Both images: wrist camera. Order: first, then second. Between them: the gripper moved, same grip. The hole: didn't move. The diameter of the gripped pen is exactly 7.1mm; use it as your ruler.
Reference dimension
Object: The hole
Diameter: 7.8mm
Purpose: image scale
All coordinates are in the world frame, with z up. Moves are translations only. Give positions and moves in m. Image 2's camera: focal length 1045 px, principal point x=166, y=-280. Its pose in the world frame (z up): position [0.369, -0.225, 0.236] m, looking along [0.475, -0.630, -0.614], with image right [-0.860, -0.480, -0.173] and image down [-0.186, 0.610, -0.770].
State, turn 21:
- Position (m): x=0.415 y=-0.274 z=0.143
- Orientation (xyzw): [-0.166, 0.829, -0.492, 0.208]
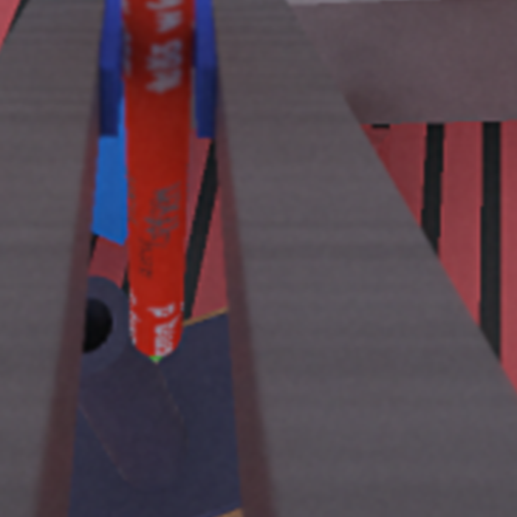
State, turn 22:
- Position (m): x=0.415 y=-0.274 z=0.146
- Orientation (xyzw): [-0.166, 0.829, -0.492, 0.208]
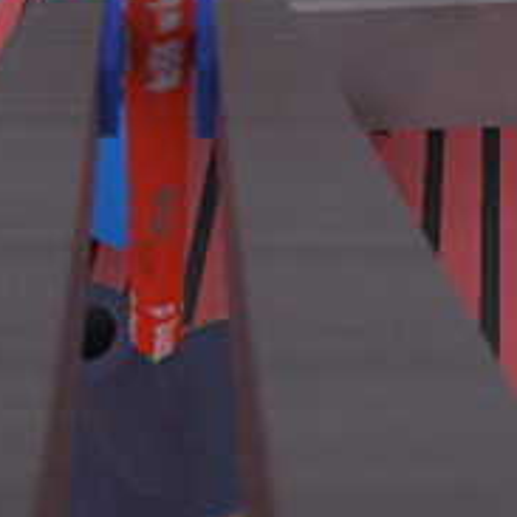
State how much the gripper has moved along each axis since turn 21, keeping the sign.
x=0.000 y=0.000 z=0.003
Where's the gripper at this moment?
x=0.415 y=-0.274 z=0.146
